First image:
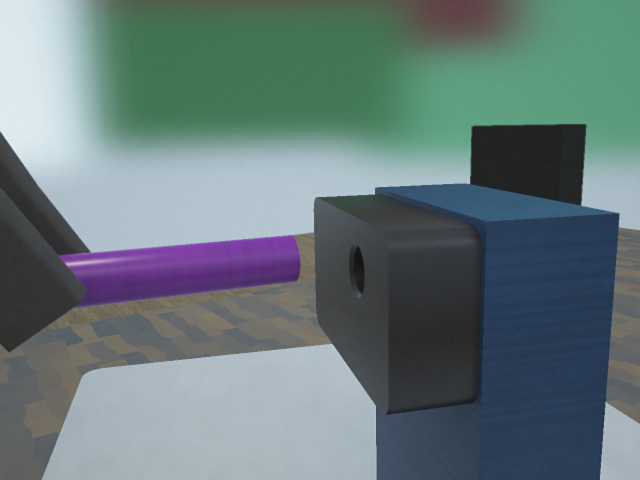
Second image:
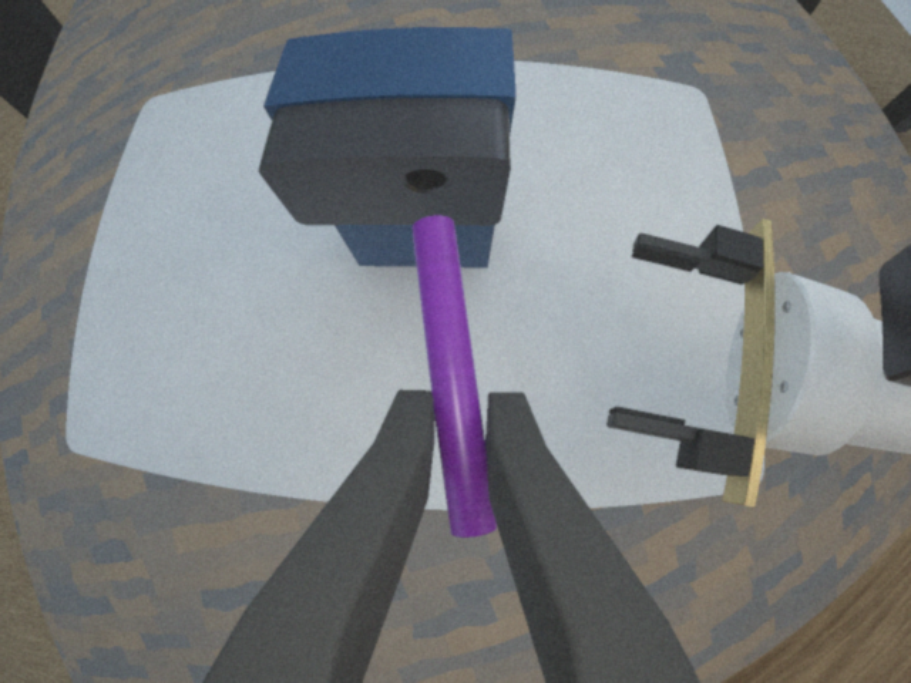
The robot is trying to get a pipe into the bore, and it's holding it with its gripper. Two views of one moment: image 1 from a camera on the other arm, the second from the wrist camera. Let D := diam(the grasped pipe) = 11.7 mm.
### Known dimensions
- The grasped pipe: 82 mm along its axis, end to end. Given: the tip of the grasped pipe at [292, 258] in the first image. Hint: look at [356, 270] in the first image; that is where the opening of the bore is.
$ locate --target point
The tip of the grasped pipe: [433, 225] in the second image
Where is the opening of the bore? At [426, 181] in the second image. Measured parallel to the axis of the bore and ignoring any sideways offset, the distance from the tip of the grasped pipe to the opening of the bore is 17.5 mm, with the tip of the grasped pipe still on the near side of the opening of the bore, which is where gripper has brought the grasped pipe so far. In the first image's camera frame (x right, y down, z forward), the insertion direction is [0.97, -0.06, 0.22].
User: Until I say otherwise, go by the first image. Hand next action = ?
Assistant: Swing the pipe's tail end 9° further from the camera, pivoting on its tip. Move the pipe 4.2 mm toward the bottom of the picture and 4.5 mm further from the camera. Then slide it straight in.
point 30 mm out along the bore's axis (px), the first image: [241, 279]
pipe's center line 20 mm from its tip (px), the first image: [211, 267]
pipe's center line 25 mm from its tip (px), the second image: [444, 311]
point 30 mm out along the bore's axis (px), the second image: [420, 273]
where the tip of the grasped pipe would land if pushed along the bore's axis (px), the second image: [436, 173]
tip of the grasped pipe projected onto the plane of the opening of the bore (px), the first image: [360, 253]
